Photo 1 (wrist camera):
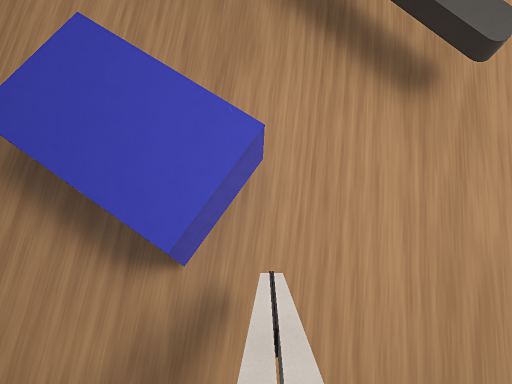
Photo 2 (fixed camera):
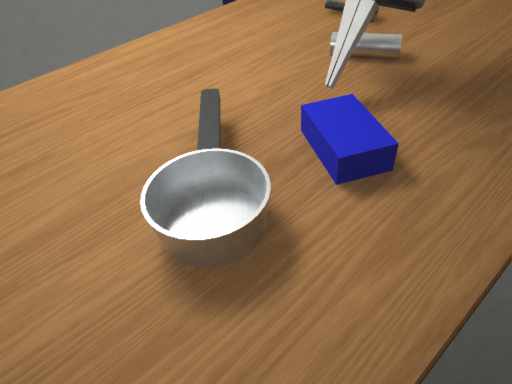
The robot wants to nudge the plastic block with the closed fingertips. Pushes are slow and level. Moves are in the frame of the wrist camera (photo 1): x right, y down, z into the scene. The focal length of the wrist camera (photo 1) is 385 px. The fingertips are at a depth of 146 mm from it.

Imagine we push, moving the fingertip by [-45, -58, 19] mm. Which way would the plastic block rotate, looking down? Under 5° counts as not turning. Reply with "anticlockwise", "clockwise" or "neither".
anticlockwise

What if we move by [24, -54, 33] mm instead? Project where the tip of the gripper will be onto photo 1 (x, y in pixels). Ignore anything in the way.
[320, 150]

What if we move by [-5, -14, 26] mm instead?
[258, 238]

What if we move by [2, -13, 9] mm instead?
[274, 245]

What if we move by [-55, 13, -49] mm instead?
[59, 379]

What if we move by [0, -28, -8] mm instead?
[271, 211]
